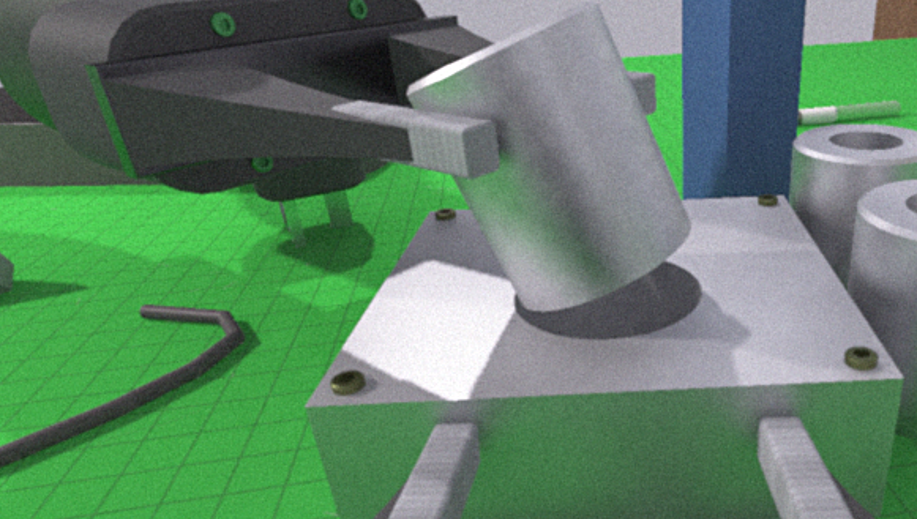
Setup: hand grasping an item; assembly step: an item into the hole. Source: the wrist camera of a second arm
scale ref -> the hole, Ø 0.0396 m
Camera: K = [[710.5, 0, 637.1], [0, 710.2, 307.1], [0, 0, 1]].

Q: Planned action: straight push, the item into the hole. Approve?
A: No. Swing the item's upper end 21° right and 5° to the near side, pivoting on its bottom. Then push it straight in.
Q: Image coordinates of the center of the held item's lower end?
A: [605, 260]
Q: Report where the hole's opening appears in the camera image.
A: [607, 292]
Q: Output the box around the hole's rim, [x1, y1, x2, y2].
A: [513, 254, 701, 339]
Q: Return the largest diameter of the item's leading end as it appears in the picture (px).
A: 186
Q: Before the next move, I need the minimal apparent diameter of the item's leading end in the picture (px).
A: 56
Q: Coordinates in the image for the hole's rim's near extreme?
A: [610, 339]
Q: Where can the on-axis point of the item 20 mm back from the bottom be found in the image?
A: [562, 172]
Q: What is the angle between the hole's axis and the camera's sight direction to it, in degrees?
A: 63
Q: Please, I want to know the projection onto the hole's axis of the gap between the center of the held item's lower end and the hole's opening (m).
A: 0.0073
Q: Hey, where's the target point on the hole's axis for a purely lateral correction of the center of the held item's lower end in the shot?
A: [606, 260]
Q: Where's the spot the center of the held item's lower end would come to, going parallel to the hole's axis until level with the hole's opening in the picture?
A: [606, 291]
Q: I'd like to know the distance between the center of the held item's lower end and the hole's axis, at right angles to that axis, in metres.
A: 0.0003
